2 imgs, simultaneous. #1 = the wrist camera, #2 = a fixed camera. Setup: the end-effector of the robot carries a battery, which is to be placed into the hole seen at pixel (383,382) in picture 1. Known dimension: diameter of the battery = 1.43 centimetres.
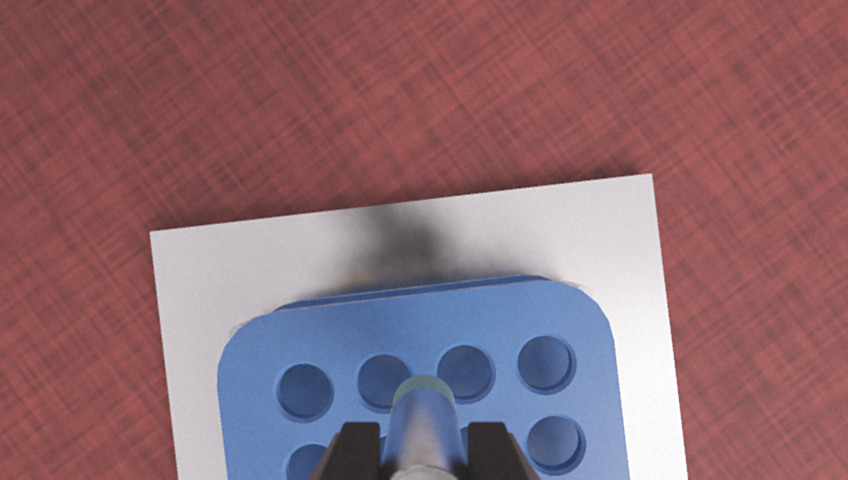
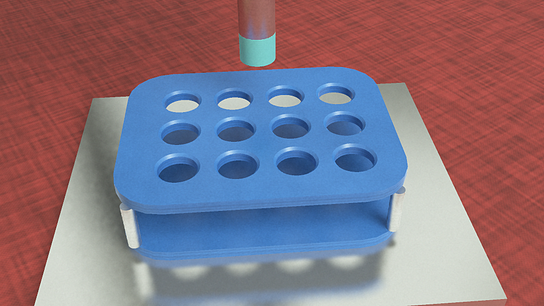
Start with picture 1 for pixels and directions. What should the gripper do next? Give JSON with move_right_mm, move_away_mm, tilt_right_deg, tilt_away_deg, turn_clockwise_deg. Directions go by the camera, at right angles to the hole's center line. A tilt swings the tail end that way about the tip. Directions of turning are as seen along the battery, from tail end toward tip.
{"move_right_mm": -10.5, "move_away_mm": 1.6, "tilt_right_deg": 0, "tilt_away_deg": 0, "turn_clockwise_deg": 0}
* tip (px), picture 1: [423, 404]
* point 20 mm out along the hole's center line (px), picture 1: [377, 406]
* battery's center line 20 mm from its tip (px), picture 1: [423, 436]
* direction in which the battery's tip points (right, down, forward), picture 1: [0.00, 0.00, 1.00]
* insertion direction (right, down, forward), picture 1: [0.00, 0.00, 1.00]
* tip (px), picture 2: [257, 58]
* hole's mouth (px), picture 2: [233, 98]
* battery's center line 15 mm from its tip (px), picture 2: [256, 24]
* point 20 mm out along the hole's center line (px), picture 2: [231, 56]
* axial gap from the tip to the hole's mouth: 19.3 mm
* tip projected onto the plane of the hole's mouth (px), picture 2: [258, 98]
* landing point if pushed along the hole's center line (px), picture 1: [423, 382]
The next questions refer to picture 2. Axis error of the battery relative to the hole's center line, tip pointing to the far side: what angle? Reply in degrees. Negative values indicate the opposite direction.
0.1
